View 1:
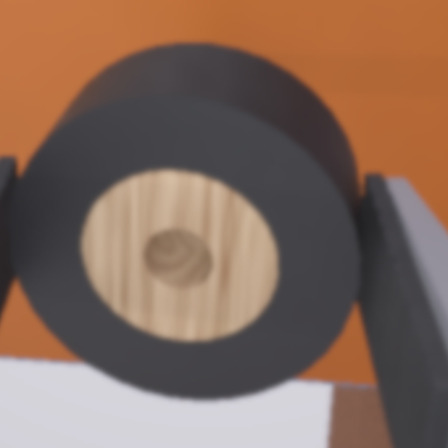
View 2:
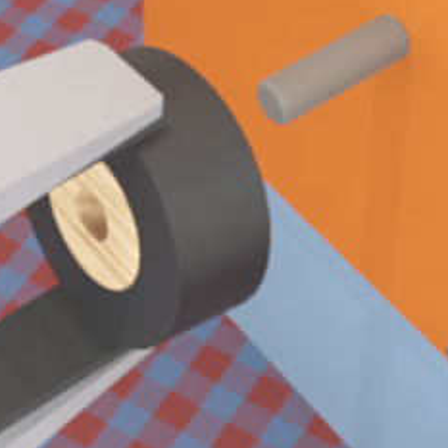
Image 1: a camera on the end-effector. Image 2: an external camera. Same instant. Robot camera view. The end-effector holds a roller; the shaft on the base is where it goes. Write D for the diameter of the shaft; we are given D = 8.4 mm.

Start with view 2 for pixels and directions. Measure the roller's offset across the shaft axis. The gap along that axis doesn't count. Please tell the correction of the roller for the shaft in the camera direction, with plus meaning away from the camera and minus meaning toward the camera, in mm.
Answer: +2.1 mm
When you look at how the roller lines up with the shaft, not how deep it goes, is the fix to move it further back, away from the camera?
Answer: Yes
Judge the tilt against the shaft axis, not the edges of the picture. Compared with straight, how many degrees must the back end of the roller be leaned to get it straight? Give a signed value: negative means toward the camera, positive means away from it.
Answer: +7°
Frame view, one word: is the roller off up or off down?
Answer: down
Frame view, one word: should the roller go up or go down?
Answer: up
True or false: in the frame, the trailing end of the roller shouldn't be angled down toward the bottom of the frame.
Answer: False
